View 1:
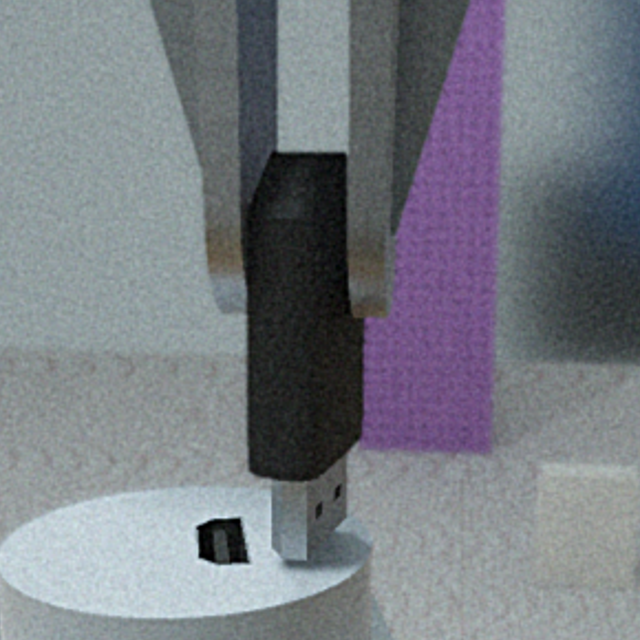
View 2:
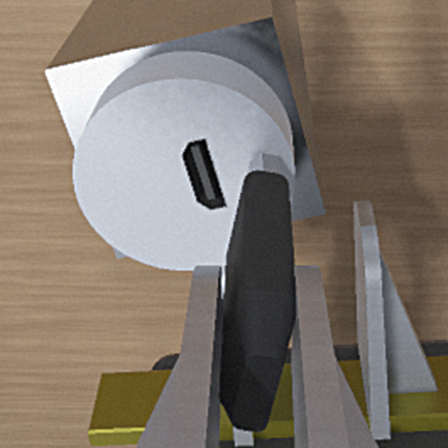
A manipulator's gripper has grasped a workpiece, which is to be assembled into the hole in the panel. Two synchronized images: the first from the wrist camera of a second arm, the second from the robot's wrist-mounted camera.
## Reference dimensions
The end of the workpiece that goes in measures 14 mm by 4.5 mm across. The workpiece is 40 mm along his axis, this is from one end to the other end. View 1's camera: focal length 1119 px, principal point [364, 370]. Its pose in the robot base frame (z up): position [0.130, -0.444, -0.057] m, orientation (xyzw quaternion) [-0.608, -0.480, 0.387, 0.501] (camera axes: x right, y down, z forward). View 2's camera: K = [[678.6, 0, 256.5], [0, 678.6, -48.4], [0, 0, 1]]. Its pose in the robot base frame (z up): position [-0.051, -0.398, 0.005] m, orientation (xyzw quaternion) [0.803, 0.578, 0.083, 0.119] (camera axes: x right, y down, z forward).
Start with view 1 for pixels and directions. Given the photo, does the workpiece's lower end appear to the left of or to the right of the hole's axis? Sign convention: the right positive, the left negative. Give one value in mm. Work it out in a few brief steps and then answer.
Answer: Leading end at [308, 537], hole at [221, 540]
Gap along the axis ≈ 1.2 mm
Pushed straight in, it lands at [308, 548]
Its miss has a component of 86.5 px to the right
Scale that way ≈ 9.31 px/mm
Offset = 86.5 / 9.31 = 9.3 mm
=> 9.3

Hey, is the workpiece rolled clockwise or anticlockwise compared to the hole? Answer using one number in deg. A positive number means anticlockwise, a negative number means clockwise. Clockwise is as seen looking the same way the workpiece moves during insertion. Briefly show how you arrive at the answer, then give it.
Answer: Across its leading end, its midline runs from [288, 534] to [328, 539]
Matched to the hole, that would run from [286, 538] to [328, 536]
So it's rolled about 26° clockwise
=> -26

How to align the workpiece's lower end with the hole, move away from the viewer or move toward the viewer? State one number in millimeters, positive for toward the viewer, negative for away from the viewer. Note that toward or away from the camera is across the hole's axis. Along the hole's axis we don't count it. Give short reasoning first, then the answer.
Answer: View 1: leading end at [308, 537], hole at [221, 540]
View 2: leading end at [256, 186], hole at [202, 175]
Let g be the gap along the axis, d the offset away from view 1's camera, and s the offset to the right in view 1
s ≈ 9.3 mm
In view 1 it looks 0.1 mm out along the axis: 0.94 g + 0.34 d - 0.01 s = 0.1
In view 2 it looks 0.6 mm out along the axis: 0.58 g - 0.78 d - 0.25 s = 0.6
Solving: g = 1.2 mm, d = -2.8 mm
=> -2.8

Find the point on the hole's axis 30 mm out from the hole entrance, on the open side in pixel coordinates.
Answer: [217, 265]

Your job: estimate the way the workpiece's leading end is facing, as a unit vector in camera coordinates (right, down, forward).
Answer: [-0.01, 0.98, 0.20]

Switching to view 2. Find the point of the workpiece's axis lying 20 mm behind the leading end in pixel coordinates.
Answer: [256, 269]

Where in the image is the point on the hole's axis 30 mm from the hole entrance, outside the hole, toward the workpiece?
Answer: [185, 308]

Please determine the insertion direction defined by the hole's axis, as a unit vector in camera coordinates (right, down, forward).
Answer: [0.00, -0.29, 0.96]

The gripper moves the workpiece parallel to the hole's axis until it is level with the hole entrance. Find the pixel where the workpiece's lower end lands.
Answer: [256, 181]
